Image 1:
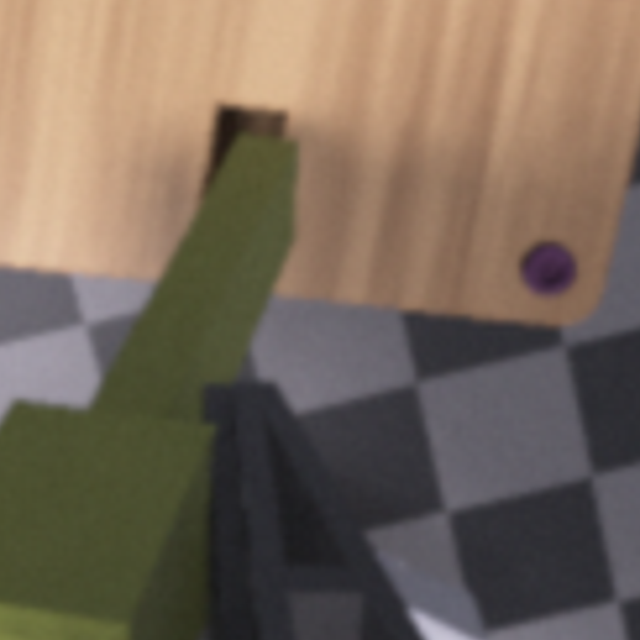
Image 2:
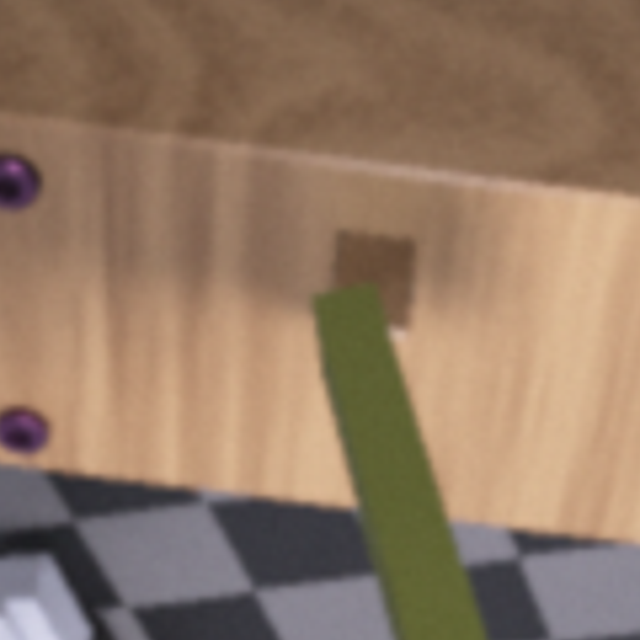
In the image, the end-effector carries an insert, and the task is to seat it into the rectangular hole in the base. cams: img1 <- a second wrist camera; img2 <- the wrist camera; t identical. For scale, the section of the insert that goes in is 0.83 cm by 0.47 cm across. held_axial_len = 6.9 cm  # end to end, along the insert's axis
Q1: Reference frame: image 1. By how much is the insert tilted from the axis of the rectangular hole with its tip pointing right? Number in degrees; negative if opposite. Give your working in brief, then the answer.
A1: Tip at (268, 186)
50 mm back along its center line: (104, 519)
If it were straight, that would be at (392, 560)
The difference has a component of 262.3 px left
At about 17.81 px/mm, that's 262.3 / 17.81 = 14.7 mm
Its rear end leans asin(14.7 / 50) = 17° that way, so its tip points right
=> 17
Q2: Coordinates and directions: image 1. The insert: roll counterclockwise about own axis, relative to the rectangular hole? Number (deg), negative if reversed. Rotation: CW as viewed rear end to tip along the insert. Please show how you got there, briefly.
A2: Across its tip, its midline runs from (239, 183) to (297, 189)
Matched to the rectangular hole, that would run from (239, 179) to (297, 193)
So it's rolled about 8° counterclockwise
=> 8
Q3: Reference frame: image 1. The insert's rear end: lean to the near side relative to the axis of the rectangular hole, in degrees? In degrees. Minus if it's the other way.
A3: 7
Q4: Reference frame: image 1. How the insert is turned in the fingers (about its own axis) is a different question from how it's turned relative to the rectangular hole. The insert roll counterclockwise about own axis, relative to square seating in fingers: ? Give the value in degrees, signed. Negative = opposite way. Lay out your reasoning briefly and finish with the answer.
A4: Across its tip, its midline runs from (239, 183) to (297, 189)
Square in the fingers, that would run from (239, 183) to (297, 189)
So it's rolled about 0°
=> 0
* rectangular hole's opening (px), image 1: (244, 163)
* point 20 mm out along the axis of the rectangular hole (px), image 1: (280, 275)
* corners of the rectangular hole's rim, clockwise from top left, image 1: (218, 105), (289, 113), (270, 220), (200, 212)
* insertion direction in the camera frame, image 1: [-0.04, -0.26, 0.96]
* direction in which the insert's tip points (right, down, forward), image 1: [0.28, -0.22, 0.93]
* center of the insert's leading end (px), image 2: (347, 328)
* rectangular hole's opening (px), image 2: (371, 285)
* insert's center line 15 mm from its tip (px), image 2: (392, 482)
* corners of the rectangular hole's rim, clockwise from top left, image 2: (336, 233), (416, 244), (405, 335), (328, 325)
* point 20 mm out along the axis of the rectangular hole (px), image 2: (338, 489)
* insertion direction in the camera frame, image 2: [0.04, -0.67, 0.74]
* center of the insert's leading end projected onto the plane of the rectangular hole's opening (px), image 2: (354, 285)
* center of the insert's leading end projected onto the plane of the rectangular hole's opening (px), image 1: (260, 162)
